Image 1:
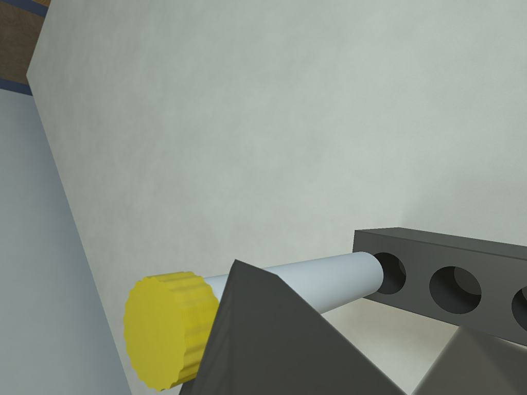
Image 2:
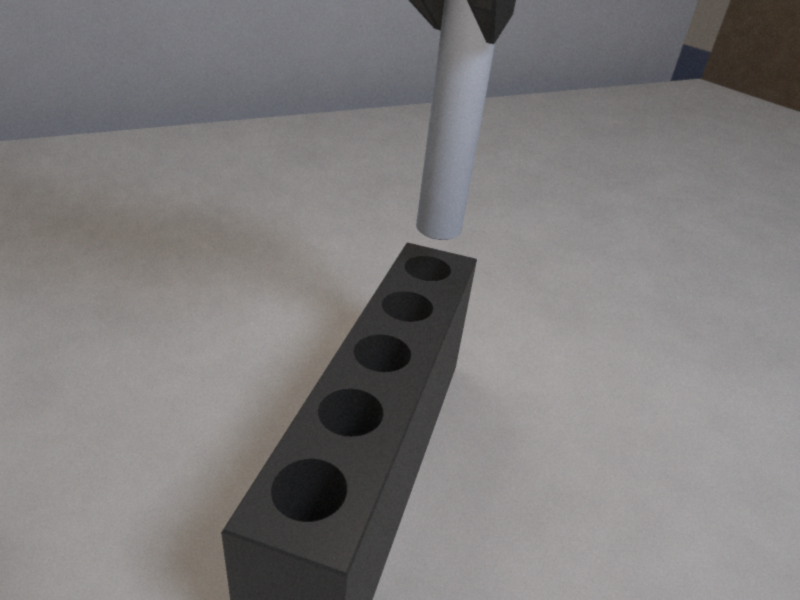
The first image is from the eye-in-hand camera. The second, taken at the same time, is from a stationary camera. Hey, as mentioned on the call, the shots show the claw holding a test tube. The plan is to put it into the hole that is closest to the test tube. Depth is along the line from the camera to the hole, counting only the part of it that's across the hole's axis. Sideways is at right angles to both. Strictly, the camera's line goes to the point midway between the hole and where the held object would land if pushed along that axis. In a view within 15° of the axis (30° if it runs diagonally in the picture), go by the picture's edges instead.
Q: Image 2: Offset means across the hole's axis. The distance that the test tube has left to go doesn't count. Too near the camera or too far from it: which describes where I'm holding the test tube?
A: Too far from it.
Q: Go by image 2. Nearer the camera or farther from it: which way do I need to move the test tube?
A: Nearer the camera.
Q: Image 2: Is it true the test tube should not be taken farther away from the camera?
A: Yes
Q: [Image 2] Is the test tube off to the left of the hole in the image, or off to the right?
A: It's off to the right.
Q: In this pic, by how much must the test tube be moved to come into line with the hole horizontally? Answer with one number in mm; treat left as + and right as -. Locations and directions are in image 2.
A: +3 mm
